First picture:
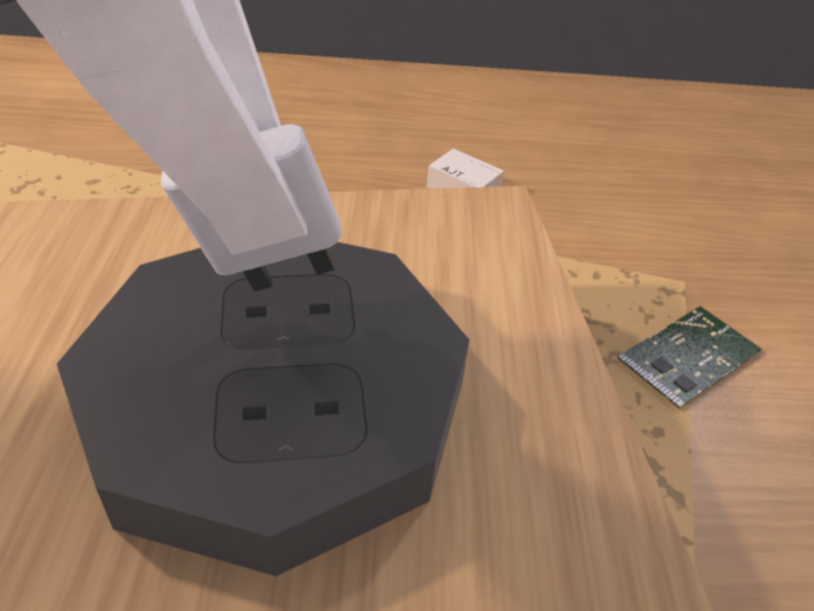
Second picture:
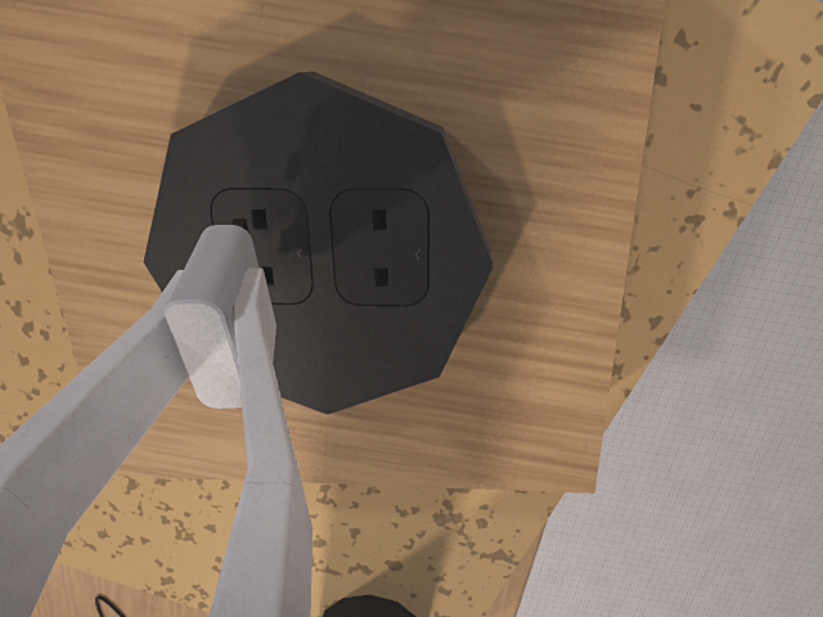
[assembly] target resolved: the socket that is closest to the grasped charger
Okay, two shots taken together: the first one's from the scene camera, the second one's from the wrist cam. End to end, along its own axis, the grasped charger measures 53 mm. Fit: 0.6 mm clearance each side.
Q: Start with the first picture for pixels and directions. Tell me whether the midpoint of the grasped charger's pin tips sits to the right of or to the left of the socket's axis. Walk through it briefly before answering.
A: Tip at (294, 277), socket at (288, 309)
Gap along the axis ≈ 14.6 mm
Pushed straight in, it lands at (296, 309)
Its miss has a component of 8.5 px to the right
Scale that way ≈ 2.88 px/mm
Offset = 8.5 / 2.88 = 3.0 mm
Final answer: right
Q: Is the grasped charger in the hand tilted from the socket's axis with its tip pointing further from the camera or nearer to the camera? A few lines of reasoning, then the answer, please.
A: Tip at (294, 277)
10 mm back along its center line: (284, 257)
If it were straight, that would be at (293, 254)
The difference has a component of 1.2 px nearer to the camera
At about 1.94 px/mm, that's 1.2 / 1.94 = 0.6 mm
Its rear end leans asin(0.6 / 10) = 3° that way, so its tip points further from the camera
Final answer: further
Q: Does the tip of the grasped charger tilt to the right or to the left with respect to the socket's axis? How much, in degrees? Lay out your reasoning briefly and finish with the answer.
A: Tip at (294, 277)
10 mm back along its center line: (284, 257)
If it were straight, that would be at (293, 254)
The difference has a component of 9.1 px to the left
At about 3.09 px/mm, that's 9.1 / 3.09 = 2.9 mm
Its rear end leans asin(2.9 / 10) = 17° that way, so its tip points to the right
Final answer: right, 17 degrees
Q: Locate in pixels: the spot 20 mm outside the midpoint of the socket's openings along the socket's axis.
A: (284, 266)
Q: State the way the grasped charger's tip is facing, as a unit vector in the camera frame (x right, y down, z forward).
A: [0.23, 0.63, 0.74]
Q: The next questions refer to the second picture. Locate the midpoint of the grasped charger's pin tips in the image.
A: (248, 252)
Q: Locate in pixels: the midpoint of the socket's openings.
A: (262, 248)
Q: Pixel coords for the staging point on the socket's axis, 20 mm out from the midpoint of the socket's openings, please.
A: (244, 265)
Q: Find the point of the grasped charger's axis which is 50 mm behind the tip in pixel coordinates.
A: (211, 352)
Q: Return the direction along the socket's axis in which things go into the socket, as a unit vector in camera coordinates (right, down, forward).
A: [0.07, -0.40, 0.92]
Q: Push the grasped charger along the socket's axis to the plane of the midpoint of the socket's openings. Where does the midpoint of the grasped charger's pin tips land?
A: (261, 241)
